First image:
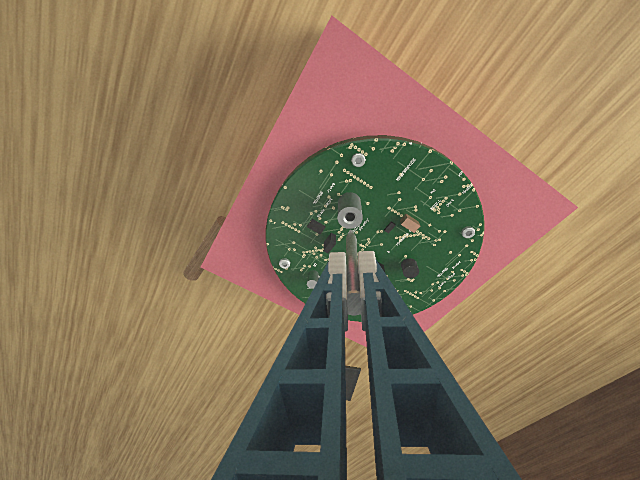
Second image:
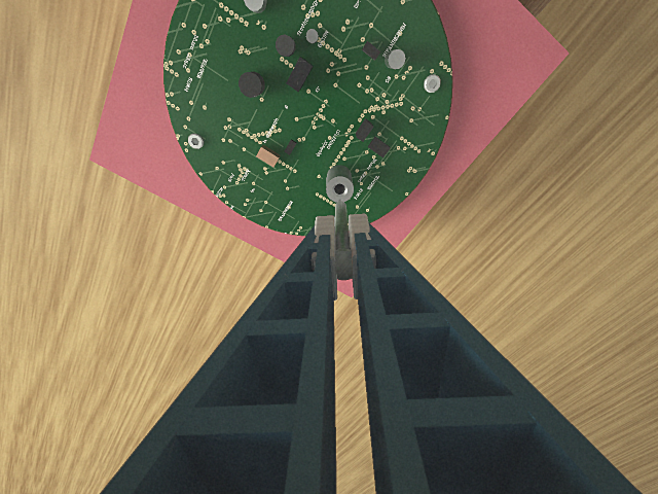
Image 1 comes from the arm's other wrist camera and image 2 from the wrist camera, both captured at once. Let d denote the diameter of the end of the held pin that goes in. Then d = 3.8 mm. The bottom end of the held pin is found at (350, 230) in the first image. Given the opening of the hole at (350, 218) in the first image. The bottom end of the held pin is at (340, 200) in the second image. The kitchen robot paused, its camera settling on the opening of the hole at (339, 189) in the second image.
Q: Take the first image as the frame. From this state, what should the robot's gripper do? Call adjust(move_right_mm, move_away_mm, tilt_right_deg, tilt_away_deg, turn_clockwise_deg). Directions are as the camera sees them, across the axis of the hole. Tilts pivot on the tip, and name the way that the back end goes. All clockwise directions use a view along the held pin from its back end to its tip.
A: adjust(-0.1, 0.0, 0, 0, 0)
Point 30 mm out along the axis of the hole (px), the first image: (351, 260)
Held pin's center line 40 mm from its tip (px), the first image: (353, 303)
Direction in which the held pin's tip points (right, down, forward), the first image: [0.05, -0.52, 0.85]
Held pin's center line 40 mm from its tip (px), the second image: (343, 265)
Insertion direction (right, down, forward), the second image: [0.00, -0.50, 0.86]
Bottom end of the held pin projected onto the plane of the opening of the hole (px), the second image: (339, 189)
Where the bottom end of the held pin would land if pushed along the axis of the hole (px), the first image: (350, 218)
